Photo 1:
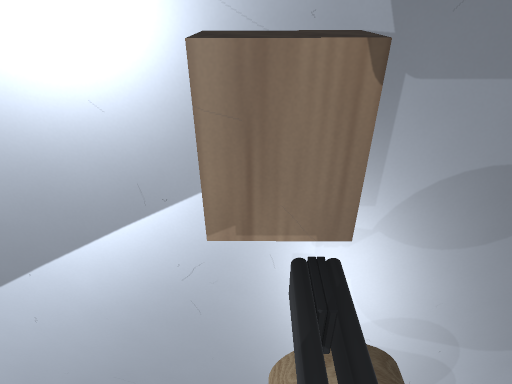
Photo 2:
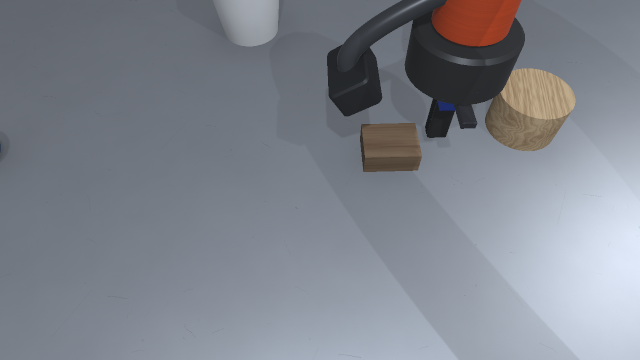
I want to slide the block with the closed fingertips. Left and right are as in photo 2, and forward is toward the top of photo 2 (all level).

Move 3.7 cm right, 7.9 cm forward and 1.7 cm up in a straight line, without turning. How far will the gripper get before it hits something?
All the way
